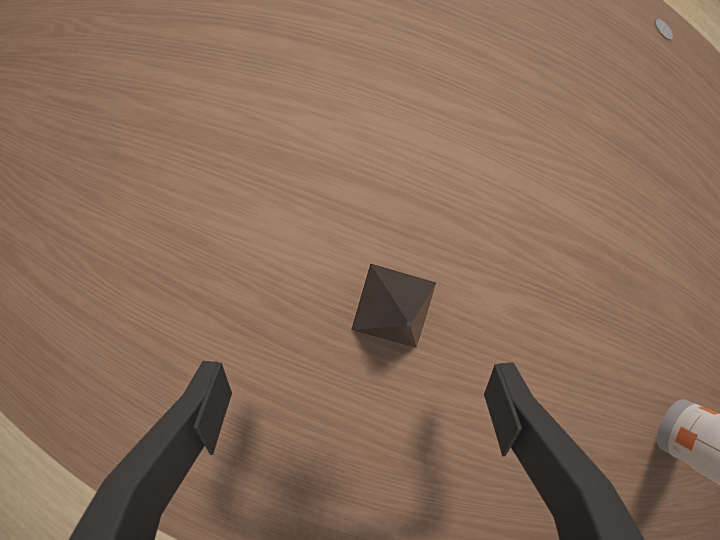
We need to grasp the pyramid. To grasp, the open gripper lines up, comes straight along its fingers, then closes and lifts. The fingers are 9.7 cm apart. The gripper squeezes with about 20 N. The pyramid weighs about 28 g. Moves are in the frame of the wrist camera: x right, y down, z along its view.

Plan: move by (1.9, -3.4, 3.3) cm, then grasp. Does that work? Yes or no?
No

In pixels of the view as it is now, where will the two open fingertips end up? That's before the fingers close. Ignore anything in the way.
(291, 284) and (504, 284)

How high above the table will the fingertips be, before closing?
4.1 cm
